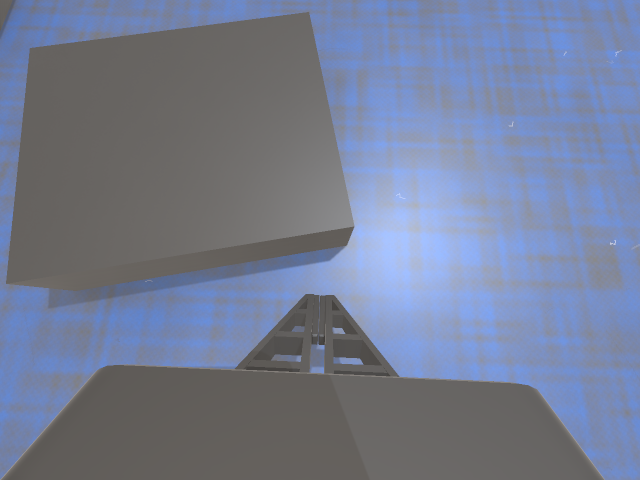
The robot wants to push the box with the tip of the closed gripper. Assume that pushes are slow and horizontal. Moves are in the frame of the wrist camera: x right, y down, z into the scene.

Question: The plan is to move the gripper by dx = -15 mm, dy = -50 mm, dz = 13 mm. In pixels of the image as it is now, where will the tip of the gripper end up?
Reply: (287, 183)

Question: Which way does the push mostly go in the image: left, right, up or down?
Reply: up

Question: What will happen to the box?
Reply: It slides, and turns counterclockwise by about 15° (seen from above).

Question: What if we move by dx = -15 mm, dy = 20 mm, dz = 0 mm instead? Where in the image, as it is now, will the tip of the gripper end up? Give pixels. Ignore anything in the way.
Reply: (281, 349)
